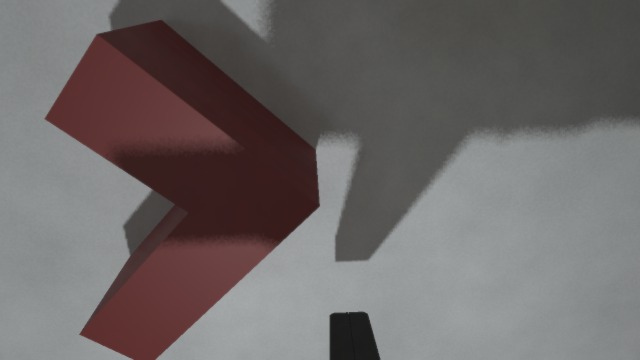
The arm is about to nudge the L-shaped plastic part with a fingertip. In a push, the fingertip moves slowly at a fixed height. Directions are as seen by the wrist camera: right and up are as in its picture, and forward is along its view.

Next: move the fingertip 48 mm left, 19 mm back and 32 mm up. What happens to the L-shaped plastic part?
It slides, and turns clockwise by about 25° (seen from above).
